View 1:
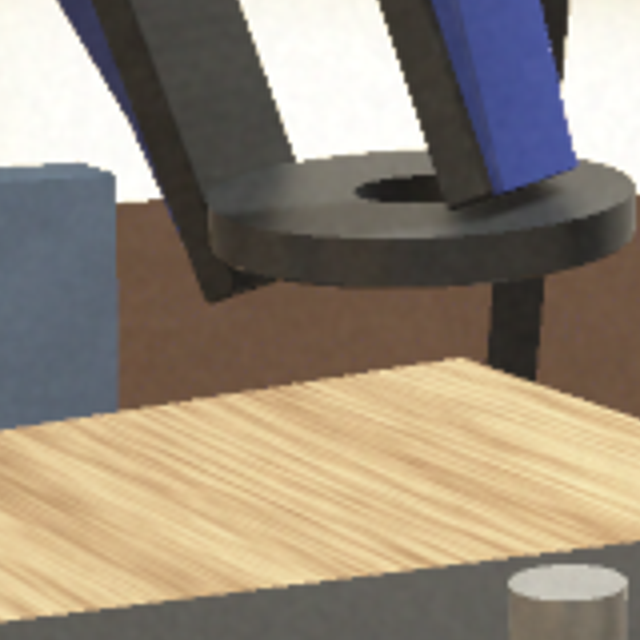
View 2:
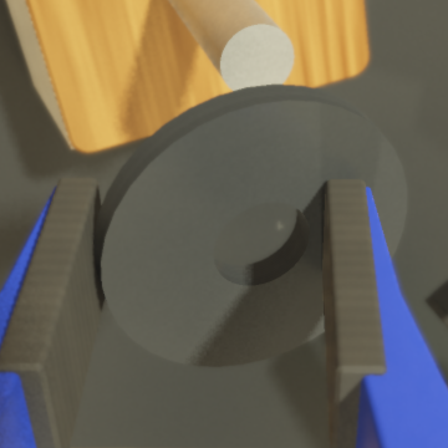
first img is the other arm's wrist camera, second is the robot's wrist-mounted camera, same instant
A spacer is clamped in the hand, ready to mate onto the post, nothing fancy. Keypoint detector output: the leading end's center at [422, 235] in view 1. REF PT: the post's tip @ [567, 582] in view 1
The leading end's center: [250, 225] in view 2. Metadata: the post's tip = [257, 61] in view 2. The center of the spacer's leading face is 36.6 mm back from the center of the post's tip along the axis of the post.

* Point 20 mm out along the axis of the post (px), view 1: [567, 399]
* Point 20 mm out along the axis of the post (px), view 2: [298, 112]
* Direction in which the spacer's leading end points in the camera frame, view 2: [-0.36, -0.55, 0.75]
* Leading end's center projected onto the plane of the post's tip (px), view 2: [185, 111]
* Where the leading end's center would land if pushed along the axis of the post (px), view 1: [434, 580]

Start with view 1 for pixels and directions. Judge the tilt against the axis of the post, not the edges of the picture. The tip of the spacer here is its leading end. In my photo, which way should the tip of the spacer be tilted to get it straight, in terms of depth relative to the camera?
Toward the camera

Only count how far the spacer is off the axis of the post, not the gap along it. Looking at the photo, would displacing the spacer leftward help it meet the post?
No

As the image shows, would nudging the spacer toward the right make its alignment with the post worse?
No

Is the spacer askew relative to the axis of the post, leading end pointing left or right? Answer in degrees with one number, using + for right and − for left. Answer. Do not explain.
0

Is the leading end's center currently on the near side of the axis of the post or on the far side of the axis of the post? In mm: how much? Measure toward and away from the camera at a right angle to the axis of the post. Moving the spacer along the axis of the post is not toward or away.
1.6 mm to the far side

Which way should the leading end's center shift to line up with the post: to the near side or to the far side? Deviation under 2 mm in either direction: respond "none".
none
